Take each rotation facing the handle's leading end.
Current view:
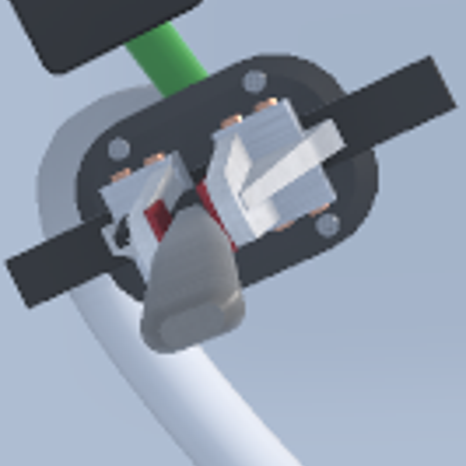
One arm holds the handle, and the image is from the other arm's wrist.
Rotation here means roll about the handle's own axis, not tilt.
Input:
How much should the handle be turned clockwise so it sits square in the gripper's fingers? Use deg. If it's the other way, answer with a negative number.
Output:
-4

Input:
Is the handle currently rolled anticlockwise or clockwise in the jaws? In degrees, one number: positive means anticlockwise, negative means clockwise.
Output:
-4
